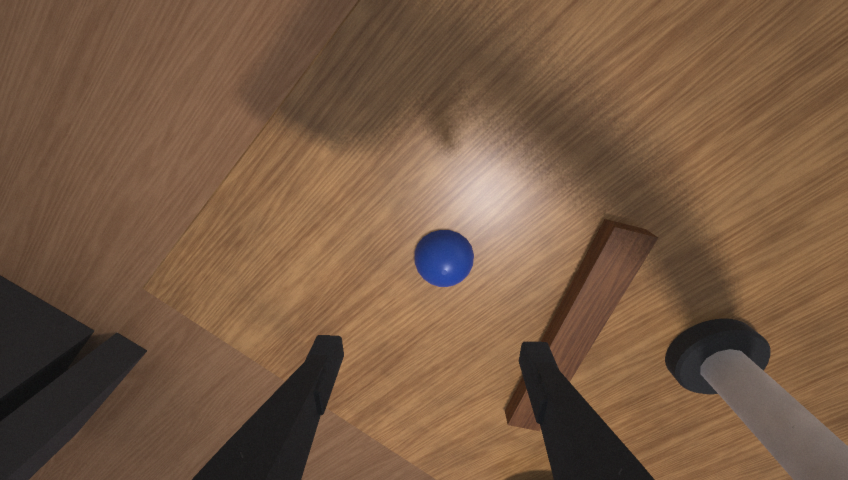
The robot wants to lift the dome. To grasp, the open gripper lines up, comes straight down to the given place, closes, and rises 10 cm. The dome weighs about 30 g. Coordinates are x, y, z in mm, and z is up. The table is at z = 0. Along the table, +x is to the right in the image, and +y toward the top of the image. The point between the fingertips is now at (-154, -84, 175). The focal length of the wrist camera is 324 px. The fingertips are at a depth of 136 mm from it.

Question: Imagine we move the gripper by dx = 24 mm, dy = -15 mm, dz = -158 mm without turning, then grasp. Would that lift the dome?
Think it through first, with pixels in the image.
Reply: Open fingertips: (418, 230) and (503, 232)
Their height above the table: 17 mm
Way in: clear.
Between the pads: nothing. They close 7 mm to the side of it.
Answer: No.
